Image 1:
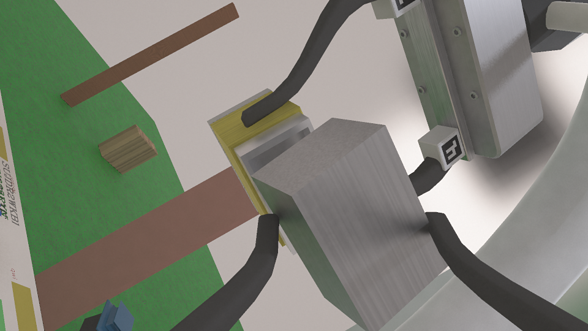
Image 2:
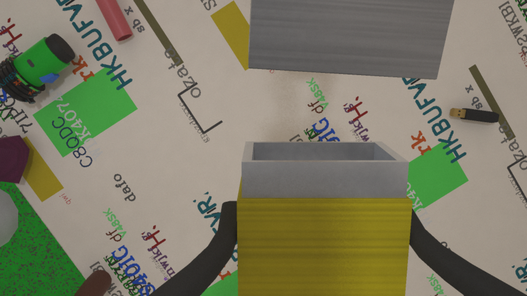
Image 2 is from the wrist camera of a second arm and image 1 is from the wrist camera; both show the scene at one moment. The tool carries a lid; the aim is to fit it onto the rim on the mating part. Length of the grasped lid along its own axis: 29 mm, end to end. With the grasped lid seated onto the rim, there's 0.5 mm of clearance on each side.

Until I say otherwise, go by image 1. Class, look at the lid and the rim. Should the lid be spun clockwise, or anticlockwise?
clockwise
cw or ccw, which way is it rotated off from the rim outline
ccw
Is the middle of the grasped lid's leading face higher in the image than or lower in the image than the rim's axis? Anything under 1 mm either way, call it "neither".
higher
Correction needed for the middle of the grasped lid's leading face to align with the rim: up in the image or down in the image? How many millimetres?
down, 3.4 mm
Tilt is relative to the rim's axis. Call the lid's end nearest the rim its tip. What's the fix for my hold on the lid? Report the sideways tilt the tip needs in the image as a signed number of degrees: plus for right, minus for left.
7°
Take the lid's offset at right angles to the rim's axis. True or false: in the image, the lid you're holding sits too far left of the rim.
True
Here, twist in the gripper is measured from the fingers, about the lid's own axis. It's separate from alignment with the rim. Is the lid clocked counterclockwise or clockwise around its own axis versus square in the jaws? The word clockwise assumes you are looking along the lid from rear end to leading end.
counterclockwise
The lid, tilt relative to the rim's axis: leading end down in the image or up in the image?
down
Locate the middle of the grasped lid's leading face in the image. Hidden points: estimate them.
(327, 210)
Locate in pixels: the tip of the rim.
(300, 189)
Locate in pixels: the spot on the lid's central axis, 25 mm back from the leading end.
(369, 230)
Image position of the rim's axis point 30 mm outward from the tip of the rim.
(331, 219)
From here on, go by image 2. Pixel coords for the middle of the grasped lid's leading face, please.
(332, 62)
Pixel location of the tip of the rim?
(318, 150)
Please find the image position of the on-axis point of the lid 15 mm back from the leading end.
(338, 14)
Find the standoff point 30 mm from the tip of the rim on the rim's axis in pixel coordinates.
(321, 60)
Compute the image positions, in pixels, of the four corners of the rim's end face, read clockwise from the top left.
(245, 141), (381, 141), (409, 161), (241, 161)
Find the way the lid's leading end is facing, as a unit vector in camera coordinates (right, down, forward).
[-0.07, 0.92, 0.38]
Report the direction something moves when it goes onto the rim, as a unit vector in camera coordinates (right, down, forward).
[0.00, 0.98, 0.22]
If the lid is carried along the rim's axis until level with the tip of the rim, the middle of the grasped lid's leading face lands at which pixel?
(329, 150)
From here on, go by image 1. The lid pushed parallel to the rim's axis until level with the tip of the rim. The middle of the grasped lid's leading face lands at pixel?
(298, 182)
